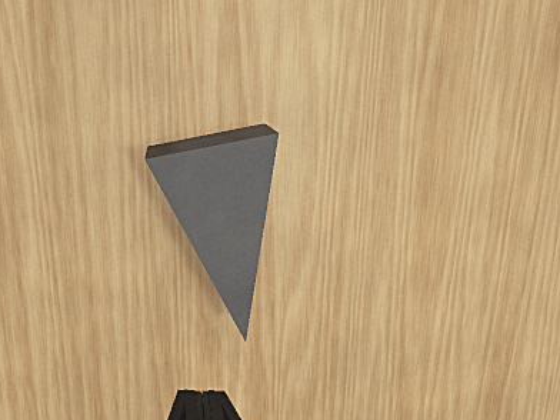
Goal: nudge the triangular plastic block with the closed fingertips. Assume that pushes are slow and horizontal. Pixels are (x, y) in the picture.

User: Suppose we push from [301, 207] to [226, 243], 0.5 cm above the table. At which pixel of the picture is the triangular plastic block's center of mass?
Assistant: [219, 206]

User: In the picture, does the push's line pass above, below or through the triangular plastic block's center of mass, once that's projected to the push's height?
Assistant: Below it

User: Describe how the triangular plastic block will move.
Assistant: It slides, and turns clockwise by about 30° (seen from above).
